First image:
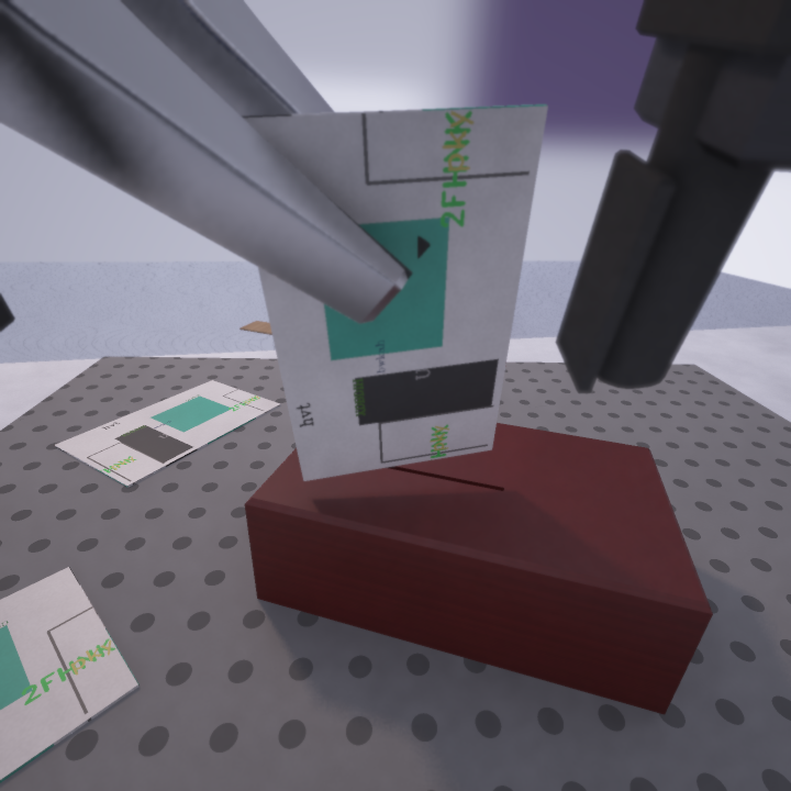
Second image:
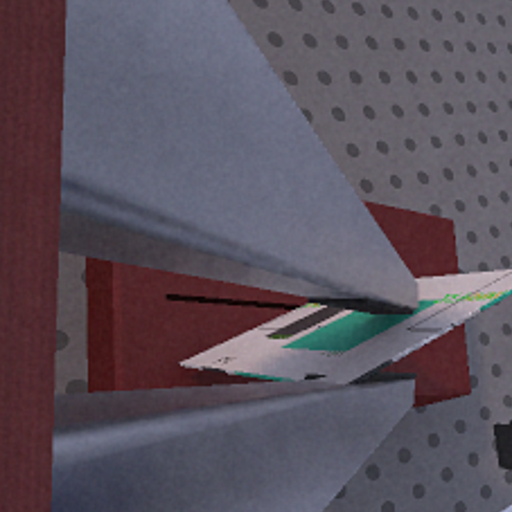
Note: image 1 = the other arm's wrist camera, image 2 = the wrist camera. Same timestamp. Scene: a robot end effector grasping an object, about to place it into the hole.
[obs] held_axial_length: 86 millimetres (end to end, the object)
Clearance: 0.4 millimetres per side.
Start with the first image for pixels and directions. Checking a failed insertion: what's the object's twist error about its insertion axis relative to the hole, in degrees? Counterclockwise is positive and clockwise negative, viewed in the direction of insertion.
28°
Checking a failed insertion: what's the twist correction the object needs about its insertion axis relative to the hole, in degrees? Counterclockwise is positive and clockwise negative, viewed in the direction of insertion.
-28°
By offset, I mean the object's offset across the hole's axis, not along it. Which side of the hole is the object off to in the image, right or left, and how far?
Left, 3 mm
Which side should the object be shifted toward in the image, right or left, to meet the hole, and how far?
Right, 3 mm
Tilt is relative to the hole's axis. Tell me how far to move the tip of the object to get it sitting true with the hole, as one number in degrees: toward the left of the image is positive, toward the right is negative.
2°
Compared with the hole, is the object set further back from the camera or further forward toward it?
Further forward
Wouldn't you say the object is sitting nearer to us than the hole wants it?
Yes
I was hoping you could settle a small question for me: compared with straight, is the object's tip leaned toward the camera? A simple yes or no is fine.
No
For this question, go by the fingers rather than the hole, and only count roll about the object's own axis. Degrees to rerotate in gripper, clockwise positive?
+28°
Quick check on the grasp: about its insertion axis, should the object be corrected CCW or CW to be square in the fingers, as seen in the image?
CW
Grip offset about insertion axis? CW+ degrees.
-28°
